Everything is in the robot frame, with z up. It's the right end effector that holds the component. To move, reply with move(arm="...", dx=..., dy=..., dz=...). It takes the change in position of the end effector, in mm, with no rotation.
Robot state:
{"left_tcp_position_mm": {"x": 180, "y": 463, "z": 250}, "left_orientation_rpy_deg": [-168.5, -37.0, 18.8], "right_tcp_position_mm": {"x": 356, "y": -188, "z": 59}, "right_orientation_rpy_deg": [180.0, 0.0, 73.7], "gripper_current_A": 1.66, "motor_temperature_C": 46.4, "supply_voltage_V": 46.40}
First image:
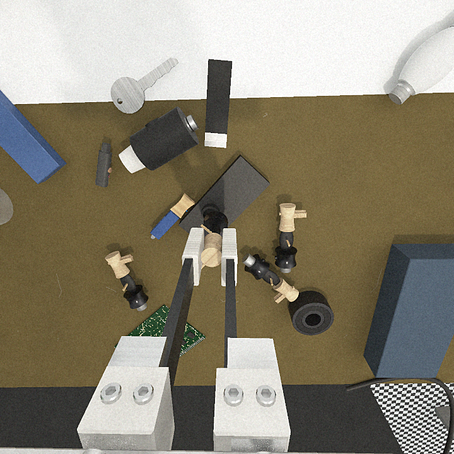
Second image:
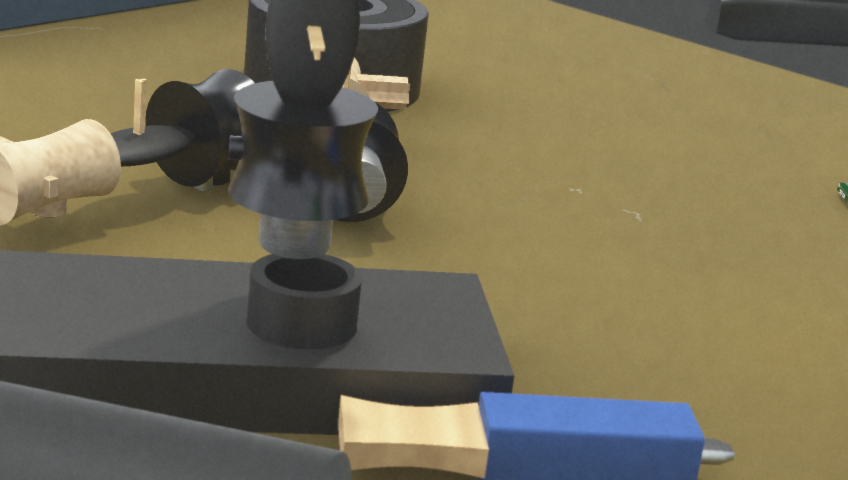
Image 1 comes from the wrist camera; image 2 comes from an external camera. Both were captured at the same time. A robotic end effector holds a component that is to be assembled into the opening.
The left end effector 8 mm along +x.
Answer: move(arm="left", dx=8, dy=0, dz=0)
